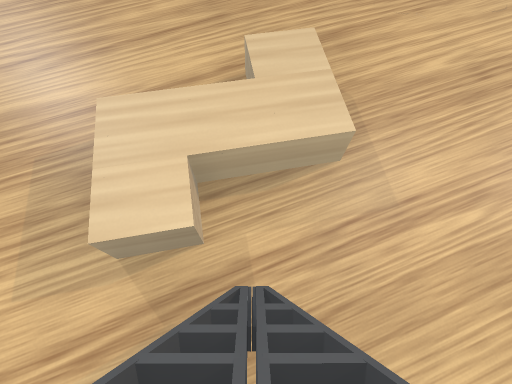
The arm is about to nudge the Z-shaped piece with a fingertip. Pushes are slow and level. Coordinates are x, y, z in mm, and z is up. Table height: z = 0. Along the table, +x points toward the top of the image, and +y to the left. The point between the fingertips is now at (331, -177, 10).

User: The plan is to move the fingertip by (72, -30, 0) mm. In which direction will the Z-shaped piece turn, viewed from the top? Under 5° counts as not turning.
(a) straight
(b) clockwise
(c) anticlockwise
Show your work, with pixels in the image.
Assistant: The push goes from (251, 297) to (329, 100).
In the image, it goes mostly up.
The center of mass is at (225, 131).
The push's line passes right of the center of mass.
Pushing up, right of the center of mass, turns it counterclockwise.
Answer: c

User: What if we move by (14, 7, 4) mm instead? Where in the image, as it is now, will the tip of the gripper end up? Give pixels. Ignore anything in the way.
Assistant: (229, 243)

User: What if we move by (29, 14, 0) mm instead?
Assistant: (208, 203)

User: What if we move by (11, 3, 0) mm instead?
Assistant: (243, 259)
